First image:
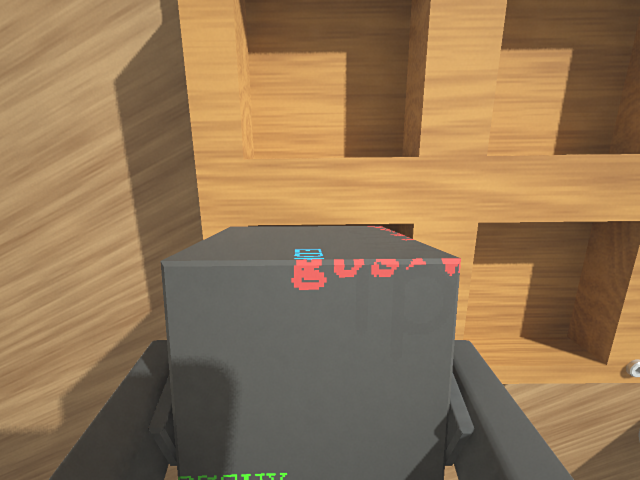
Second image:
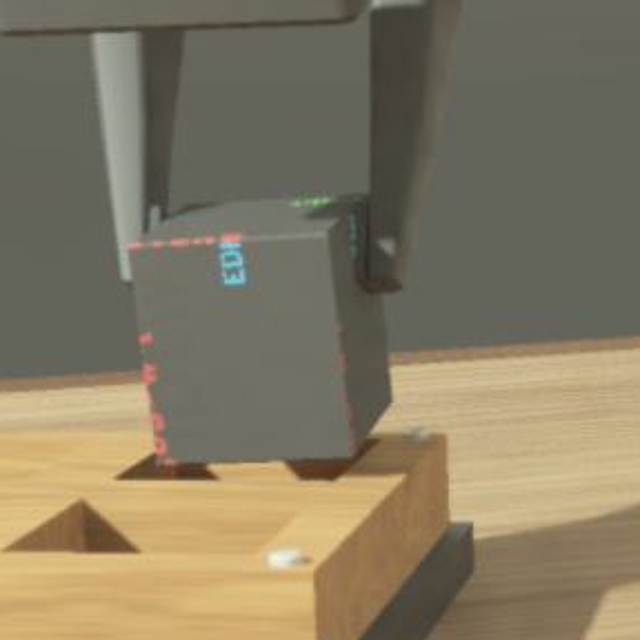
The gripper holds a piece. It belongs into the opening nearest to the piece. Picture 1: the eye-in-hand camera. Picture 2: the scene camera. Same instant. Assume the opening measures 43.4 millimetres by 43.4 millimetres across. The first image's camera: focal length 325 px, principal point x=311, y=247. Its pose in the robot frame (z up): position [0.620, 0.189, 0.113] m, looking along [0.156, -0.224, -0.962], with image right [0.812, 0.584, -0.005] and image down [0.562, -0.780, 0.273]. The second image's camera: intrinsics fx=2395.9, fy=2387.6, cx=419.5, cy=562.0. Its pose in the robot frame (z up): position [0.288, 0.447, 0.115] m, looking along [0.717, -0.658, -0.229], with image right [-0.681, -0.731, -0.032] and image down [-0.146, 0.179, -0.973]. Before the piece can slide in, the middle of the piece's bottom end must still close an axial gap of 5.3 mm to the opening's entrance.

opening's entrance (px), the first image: x=330, y=300
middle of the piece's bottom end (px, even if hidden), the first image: x=306, y=297
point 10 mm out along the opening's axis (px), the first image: x=332, y=317
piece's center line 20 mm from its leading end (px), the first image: x=308, y=329
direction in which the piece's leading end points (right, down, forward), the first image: [-0.04, -0.17, 0.99]
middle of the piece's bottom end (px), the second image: x=279, y=434
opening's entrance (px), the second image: x=251, y=458
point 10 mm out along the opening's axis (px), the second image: x=248, y=407
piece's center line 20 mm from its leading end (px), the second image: x=266, y=334
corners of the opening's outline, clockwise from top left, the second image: x=110, y=479, x=175, y=438, x=382, y=438, x=335, y=481
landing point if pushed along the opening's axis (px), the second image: x=280, y=462
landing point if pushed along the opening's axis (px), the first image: x=306, y=289

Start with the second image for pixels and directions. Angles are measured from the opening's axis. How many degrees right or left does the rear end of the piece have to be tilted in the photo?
4.1° right.

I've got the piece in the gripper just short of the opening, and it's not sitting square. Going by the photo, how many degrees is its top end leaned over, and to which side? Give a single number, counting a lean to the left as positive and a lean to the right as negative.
4.1°

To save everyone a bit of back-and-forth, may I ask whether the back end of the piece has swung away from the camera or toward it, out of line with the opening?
Toward

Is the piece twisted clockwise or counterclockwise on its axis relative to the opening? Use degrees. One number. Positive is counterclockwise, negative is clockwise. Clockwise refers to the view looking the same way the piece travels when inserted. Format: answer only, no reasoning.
-0.8

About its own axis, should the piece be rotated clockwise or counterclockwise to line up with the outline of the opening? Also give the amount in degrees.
0.8° counterclockwise

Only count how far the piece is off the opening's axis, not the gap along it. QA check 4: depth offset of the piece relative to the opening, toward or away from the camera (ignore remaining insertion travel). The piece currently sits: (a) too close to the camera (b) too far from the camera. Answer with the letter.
a

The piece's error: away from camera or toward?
Toward the camera.

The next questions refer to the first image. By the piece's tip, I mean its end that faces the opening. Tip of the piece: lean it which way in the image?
Right

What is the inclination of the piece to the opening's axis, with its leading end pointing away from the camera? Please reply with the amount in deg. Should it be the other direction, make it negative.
6.2

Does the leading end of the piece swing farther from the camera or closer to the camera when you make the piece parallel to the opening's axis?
closer
